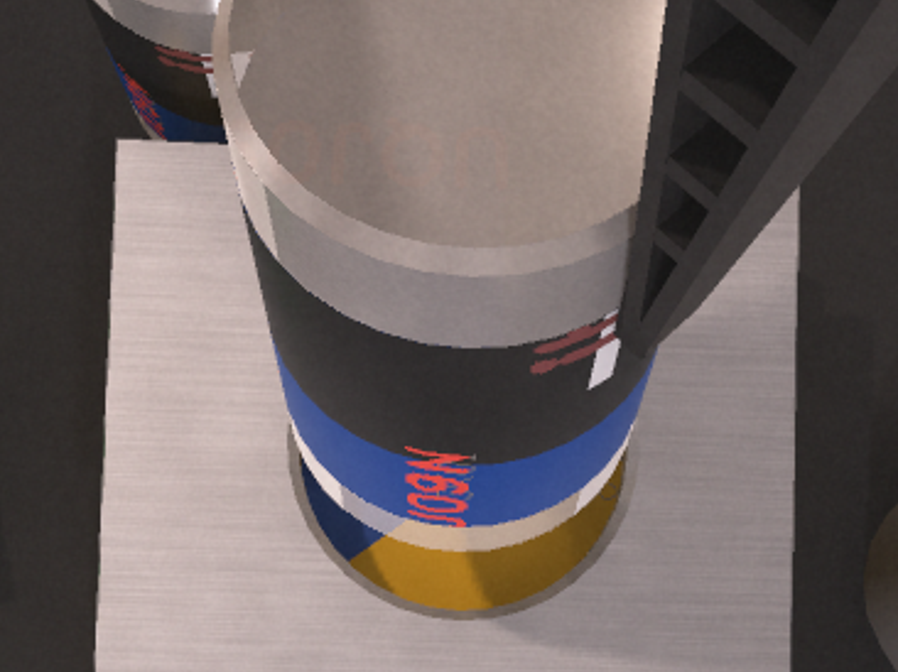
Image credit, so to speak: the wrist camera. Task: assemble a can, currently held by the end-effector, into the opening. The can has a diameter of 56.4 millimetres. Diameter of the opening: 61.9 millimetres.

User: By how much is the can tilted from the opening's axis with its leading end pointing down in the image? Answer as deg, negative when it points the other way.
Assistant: 14.6
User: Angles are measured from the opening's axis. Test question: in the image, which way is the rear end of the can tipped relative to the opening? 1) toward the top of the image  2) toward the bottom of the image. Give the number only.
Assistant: 1
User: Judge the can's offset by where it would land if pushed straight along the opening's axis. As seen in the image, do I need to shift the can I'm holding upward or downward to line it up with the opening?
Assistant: downward
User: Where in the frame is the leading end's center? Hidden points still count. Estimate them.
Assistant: (461, 393)
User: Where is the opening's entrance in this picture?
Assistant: (464, 444)
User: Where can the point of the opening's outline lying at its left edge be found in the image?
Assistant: (298, 442)
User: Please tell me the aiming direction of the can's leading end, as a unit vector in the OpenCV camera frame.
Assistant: [-0.02, 0.30, 0.95]
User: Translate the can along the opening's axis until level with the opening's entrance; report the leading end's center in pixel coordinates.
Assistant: (452, 430)
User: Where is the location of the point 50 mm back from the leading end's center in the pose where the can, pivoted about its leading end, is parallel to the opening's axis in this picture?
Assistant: (481, 310)
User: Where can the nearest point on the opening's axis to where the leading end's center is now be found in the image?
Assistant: (475, 409)
